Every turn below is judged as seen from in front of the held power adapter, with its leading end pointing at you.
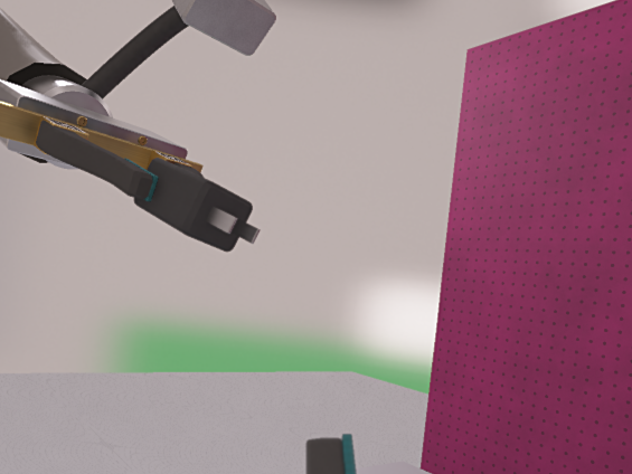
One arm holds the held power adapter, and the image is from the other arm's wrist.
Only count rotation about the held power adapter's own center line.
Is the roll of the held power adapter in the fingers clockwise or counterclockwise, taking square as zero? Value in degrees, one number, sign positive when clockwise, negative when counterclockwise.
10
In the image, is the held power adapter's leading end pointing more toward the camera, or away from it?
toward
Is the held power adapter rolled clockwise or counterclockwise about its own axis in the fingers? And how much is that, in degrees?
clockwise, 10 degrees
